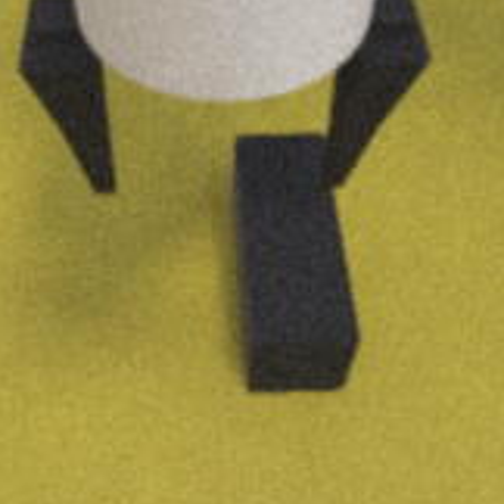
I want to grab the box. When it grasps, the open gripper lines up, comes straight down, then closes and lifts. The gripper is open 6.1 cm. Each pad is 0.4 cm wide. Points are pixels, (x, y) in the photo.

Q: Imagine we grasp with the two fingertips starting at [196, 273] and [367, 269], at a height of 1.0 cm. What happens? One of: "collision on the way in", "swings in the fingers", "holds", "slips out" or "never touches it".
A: holds
